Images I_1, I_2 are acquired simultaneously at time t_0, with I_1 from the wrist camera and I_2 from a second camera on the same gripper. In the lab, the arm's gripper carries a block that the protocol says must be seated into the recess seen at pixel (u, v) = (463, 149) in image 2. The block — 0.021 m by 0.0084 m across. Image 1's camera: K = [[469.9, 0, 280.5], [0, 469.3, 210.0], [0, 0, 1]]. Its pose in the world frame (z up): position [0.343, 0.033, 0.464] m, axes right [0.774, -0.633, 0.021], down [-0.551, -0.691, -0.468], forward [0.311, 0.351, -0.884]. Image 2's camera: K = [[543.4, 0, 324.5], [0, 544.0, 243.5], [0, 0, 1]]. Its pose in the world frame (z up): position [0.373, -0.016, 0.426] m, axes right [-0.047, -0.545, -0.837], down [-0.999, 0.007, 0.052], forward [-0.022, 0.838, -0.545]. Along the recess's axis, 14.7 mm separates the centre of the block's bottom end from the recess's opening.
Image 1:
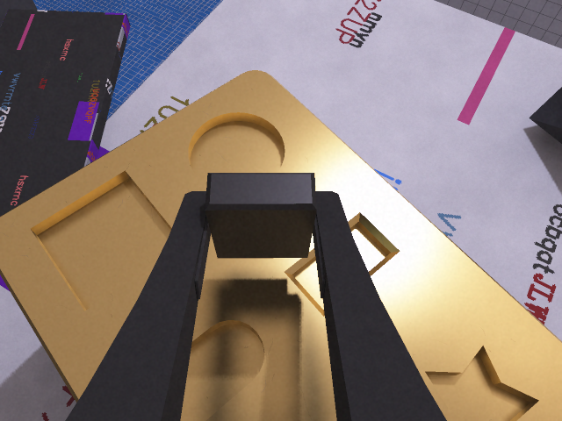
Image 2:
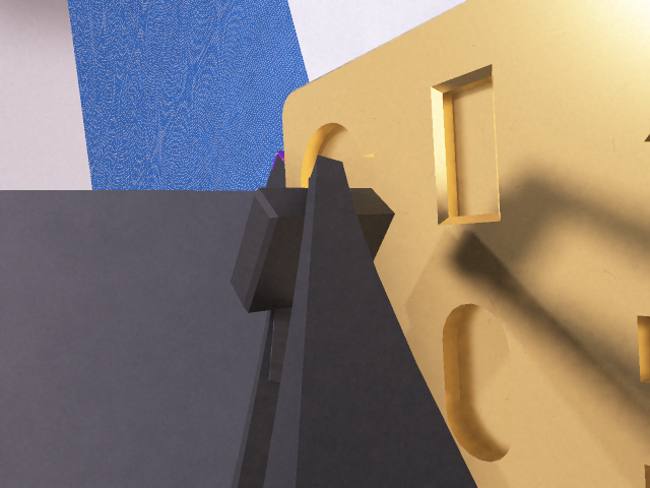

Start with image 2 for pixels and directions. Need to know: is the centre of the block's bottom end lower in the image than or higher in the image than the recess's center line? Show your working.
Leading end at (367, 244), recess at (463, 149)
Gap along the axis ≈ 14.7 mm
Pushed straight in, it lands at (422, 241)
Its miss has a component of 90.7 px toward the bottom of the picture
Scale that way ≈ 4.97 px/mm
Offset = 90.7 / 4.97 = 18.2 mm
Final answer: lower

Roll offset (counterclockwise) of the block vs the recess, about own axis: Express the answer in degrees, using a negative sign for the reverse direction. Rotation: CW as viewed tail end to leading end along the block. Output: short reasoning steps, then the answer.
Across its leading end, its midline runs from (351, 281) to (384, 204)
Matched to the recess, that would run from (370, 293) to (364, 195)
So it's rolled about 39° clockwise
Final answer: -39

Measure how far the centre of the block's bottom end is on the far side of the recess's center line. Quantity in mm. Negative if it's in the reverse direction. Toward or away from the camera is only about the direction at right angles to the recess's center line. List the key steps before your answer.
Image 2: leading end at (367, 244), recess at (463, 149)
Image 1: leading end at (262, 243), recess at (342, 261)
Let g be the gap along the axis, d the offset away from image 2's camera, and s the offset downward in image 2
s ≈ 18.3 mm
In image 2 it looks 16.4 mm out along the axis: 0.68 g + 0.73 d - 0.09 s = 16.4
In image 1 it looks -19.2 mm across the axis (right is positive): -0.84 d - 0.54 s = -19.2
Solving: g = 14.6 mm, d = 11.1 mm
Final answer: 11.1
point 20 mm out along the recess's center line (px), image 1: (354, 229)
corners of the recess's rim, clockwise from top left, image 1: (292, 272), (359, 218), (392, 250), (324, 308)
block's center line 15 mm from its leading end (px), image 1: (261, 214)
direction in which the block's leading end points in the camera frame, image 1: [-0.02, 0.47, 0.88]
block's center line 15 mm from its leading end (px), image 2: (301, 249)
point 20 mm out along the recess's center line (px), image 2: (382, 144)
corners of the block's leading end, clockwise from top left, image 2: (375, 194), (394, 214), (359, 292), (343, 271)
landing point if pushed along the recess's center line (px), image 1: (263, 265)
